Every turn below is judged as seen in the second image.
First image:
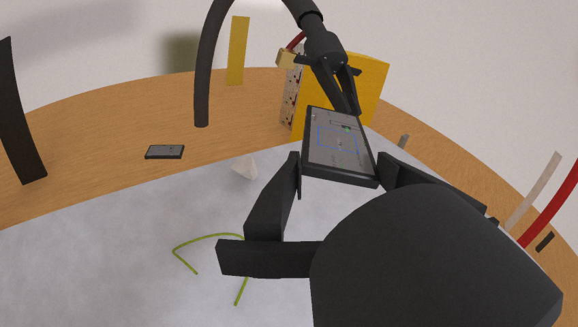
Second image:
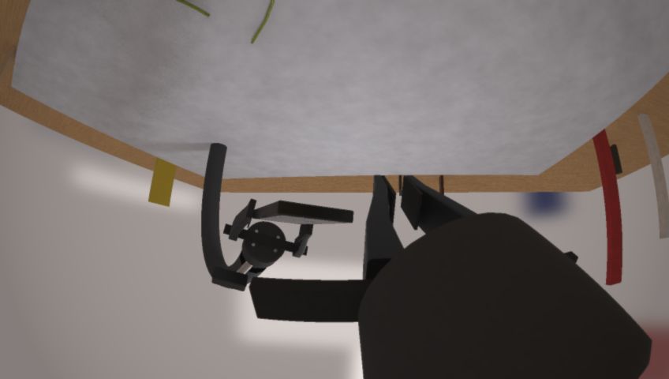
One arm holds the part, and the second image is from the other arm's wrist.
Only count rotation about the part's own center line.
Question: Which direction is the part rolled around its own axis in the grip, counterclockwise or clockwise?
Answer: counterclockwise
